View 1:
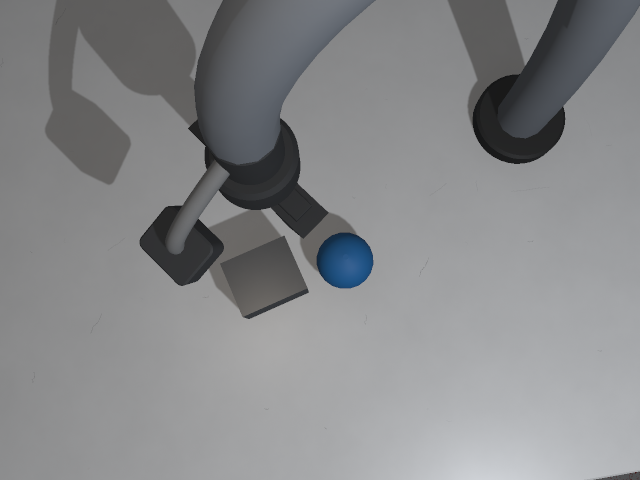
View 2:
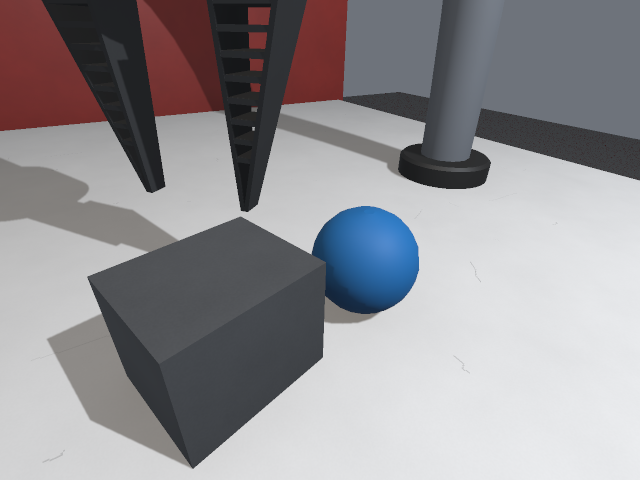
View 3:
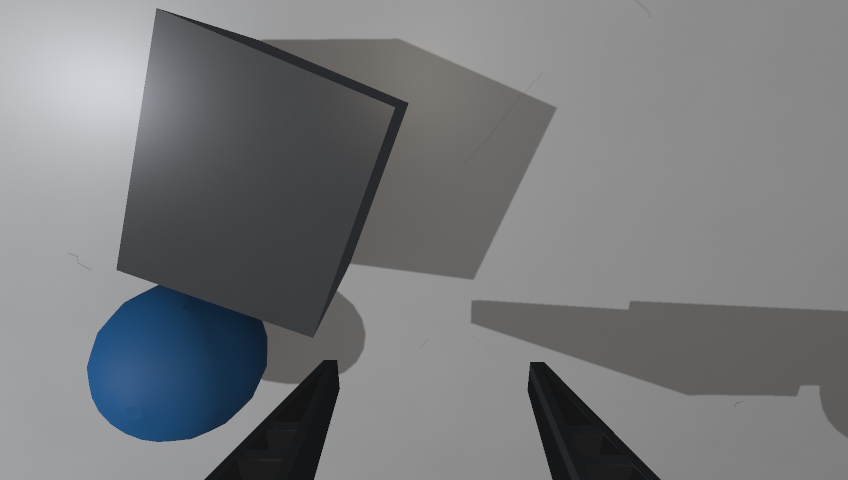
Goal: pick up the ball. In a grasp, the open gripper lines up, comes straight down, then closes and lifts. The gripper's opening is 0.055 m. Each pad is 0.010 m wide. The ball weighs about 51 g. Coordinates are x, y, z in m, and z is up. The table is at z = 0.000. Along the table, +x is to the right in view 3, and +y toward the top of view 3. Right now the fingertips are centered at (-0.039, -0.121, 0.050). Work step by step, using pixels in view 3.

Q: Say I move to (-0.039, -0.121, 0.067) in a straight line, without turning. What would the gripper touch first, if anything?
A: Path of the gripper's tip: (433, 375) to (433, 419)
Height above the table: 0.050 m to 0.067 m
Nothing is in the way.
Answer: Nothing
